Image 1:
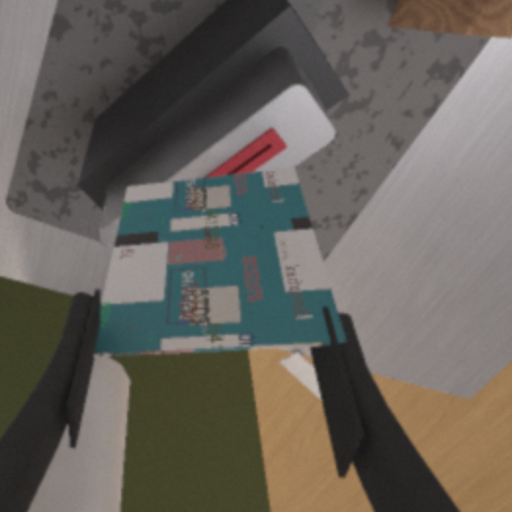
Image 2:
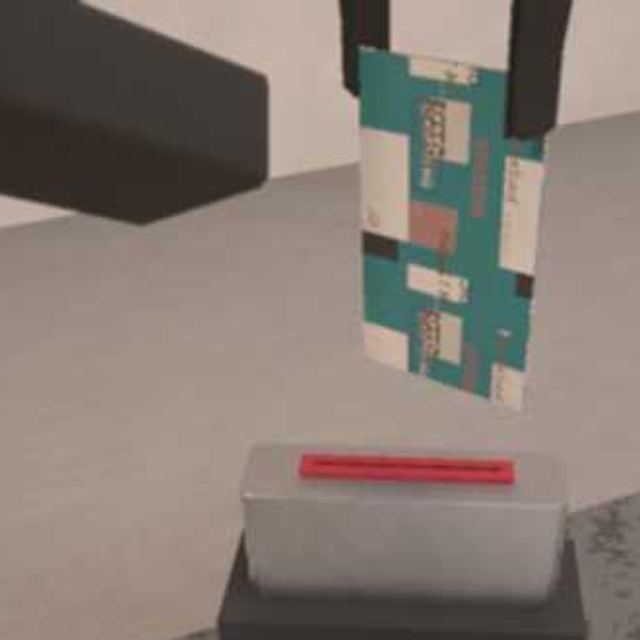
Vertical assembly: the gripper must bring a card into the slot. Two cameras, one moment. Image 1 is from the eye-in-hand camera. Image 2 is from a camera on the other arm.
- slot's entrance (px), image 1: (207, 191)
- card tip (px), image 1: (208, 178)
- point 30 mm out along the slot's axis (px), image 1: (210, 233)
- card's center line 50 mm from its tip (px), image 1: (210, 260)
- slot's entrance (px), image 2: (406, 466)
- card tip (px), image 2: (440, 382)
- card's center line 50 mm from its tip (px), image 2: (445, 211)
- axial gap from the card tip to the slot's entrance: 21 mm
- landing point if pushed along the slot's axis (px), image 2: (438, 441)
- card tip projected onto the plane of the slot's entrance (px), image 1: (205, 151)

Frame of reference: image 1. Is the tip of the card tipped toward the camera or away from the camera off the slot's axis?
away

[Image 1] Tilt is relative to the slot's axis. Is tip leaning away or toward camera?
away

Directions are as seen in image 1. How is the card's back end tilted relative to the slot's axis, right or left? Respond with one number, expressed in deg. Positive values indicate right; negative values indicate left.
-2

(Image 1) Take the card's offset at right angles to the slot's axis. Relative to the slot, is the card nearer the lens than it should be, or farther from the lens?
Nearer

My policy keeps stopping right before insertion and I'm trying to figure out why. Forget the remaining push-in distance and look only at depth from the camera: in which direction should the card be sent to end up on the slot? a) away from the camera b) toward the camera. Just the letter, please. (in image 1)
a

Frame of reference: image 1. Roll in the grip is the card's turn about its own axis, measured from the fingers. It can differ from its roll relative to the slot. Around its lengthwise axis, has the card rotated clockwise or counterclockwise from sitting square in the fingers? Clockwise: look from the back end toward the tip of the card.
counterclockwise

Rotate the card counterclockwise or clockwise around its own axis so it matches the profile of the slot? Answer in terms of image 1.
counterclockwise

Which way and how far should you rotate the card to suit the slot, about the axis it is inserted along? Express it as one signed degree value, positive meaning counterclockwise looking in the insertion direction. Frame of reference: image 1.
+33°
